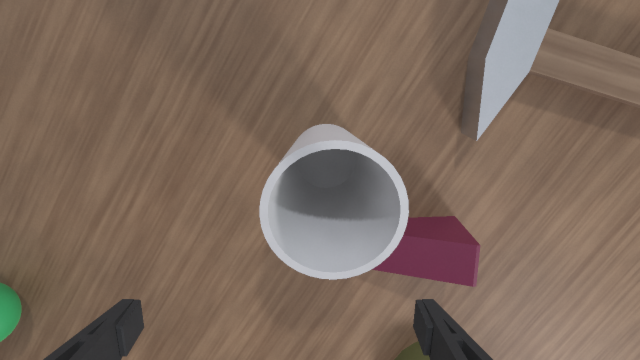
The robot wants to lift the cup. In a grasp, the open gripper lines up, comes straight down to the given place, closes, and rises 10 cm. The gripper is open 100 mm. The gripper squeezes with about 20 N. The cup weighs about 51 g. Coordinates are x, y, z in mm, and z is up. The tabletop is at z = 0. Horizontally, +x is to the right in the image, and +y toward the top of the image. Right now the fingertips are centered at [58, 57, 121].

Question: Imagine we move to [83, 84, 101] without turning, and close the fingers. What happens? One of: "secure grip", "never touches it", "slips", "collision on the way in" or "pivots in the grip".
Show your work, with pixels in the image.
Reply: Open fingertips: [217, 221] and [467, 223]
Their height above the table: 101 mm
Way in: clear.
Between the pads: nothing. They close 8 mm short of it.
Answer: never touches it

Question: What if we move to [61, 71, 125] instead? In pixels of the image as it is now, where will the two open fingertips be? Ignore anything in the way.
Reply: [141, 285] and [426, 285]

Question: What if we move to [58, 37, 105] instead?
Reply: [164, 330] and [401, 329]
